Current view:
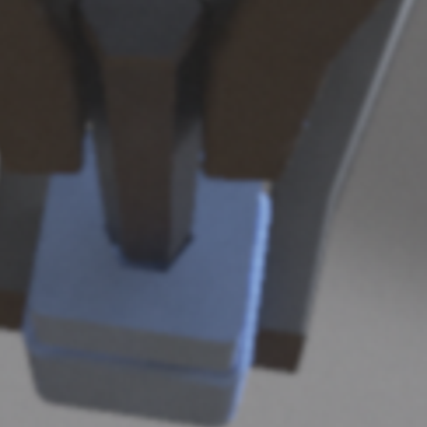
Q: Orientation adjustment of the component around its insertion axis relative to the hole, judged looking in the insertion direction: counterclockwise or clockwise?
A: clockwise
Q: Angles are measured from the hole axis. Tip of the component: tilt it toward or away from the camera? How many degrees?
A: Toward, 7°
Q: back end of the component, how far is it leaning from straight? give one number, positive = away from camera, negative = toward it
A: -7°
